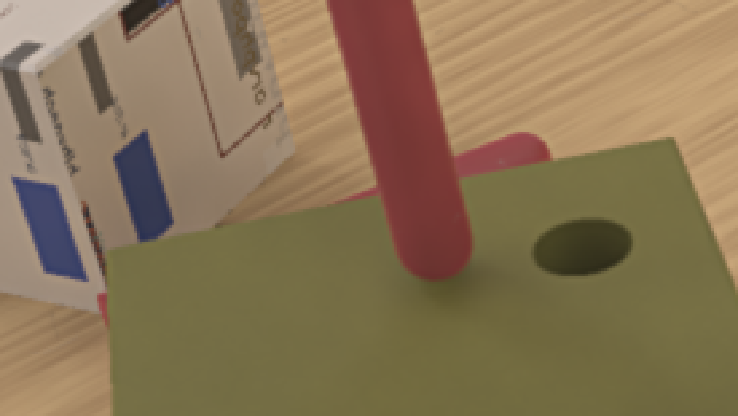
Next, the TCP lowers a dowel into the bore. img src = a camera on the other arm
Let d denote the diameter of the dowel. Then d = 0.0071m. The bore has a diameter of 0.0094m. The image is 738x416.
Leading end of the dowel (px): [442, 273]
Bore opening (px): [582, 247]
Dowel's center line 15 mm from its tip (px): [406, 136]
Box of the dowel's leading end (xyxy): [424, 263, 460, 283]
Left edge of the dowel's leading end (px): [424, 277]

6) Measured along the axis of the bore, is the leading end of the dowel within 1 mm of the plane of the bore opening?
Yes
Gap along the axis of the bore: 0.1 mm
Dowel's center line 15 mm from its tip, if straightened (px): [413, 137]
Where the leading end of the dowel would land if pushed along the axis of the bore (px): [442, 274]

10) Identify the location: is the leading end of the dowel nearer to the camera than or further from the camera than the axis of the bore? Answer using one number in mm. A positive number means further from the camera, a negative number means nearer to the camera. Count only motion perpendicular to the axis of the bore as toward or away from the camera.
-0.4

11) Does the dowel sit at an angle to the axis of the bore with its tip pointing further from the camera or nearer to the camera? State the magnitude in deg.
1 degree nearer

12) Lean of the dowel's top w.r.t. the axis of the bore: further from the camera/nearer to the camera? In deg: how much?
1 degree further

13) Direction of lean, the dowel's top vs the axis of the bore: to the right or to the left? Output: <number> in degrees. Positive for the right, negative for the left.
-2

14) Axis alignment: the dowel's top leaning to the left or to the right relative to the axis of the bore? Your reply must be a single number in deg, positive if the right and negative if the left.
-2

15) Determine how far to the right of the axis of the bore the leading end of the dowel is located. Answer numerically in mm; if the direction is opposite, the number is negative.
-13.0

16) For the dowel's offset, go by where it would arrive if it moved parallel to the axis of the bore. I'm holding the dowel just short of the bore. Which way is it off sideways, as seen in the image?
Left.
